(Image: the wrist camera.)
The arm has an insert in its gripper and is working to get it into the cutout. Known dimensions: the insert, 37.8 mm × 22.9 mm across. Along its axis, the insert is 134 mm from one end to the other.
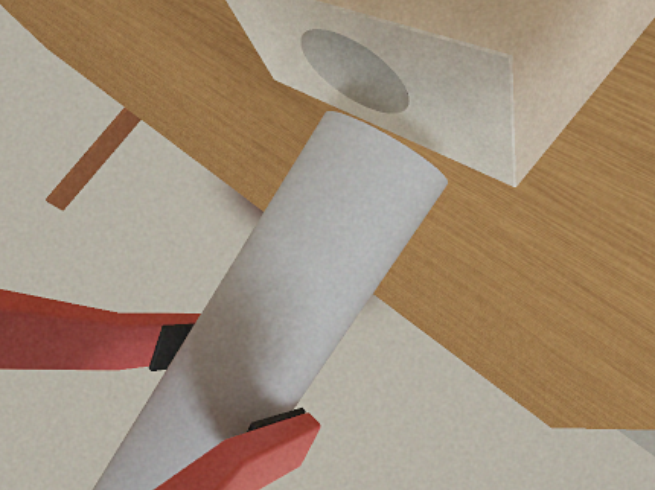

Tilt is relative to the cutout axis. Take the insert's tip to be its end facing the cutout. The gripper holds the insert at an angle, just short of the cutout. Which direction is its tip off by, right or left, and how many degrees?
Left, 8 degrees

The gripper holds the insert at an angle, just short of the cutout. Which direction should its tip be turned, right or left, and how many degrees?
Right, 8 degrees

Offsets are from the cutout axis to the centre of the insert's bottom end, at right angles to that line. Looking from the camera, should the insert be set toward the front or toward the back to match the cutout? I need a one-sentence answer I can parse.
It should be set toward the back.

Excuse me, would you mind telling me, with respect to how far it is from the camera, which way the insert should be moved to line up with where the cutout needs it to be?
Farther from the camera

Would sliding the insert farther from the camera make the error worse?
No

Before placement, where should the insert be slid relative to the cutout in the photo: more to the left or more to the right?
It should be slid more to the left.

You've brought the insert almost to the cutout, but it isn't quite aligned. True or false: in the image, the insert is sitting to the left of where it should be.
False

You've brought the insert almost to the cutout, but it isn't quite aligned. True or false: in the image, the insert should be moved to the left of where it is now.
True

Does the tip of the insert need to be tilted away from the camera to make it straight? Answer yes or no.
yes

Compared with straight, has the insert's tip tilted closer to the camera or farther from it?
Closer to the camera.
